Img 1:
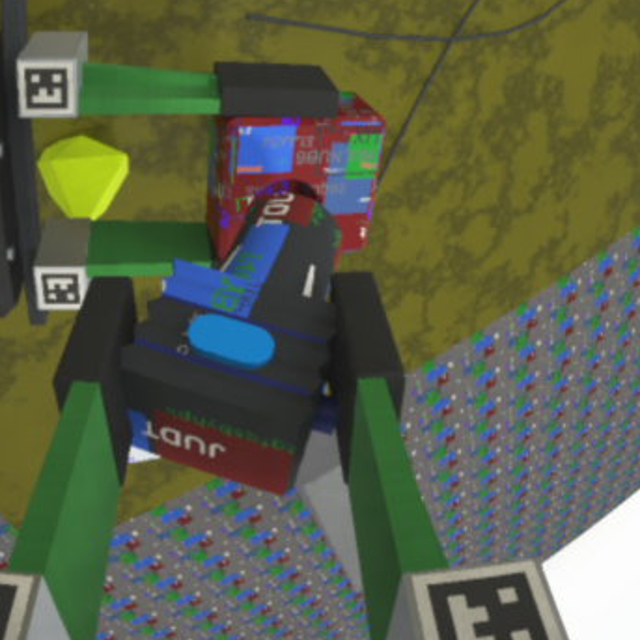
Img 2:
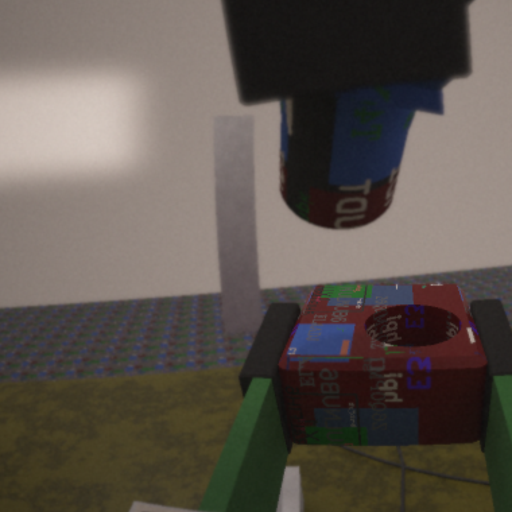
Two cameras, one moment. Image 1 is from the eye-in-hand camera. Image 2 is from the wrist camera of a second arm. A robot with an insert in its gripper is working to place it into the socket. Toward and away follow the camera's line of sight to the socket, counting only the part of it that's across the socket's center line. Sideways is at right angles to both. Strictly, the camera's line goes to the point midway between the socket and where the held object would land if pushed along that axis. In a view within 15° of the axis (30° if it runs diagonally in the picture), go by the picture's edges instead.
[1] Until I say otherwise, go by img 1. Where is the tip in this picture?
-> (294, 232)
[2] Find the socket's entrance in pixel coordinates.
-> (284, 215)
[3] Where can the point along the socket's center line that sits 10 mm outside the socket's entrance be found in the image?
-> (293, 232)
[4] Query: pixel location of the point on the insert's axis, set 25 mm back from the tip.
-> (265, 301)
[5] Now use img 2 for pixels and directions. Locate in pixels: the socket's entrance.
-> (412, 323)
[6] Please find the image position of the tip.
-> (336, 190)
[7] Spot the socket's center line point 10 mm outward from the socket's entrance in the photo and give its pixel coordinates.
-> (412, 288)
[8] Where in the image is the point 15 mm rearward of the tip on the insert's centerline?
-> (343, 134)
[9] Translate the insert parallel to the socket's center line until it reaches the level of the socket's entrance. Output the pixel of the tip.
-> (345, 342)
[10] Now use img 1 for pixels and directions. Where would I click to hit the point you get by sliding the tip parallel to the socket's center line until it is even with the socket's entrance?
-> (257, 168)
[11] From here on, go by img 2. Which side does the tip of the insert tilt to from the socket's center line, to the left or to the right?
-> left
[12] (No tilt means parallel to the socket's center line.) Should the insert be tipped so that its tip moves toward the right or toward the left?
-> Its tip should move toward the right.
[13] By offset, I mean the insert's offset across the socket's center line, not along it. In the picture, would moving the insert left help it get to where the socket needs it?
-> No
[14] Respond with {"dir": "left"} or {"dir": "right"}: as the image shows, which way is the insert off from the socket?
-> {"dir": "left"}
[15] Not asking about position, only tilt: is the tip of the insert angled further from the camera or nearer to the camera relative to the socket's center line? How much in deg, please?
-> 32.1° further
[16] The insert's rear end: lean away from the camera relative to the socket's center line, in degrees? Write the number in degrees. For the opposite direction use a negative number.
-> -32.1
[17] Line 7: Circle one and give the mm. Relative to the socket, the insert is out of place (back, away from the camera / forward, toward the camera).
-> Forward, toward the camera, 9.0 mm
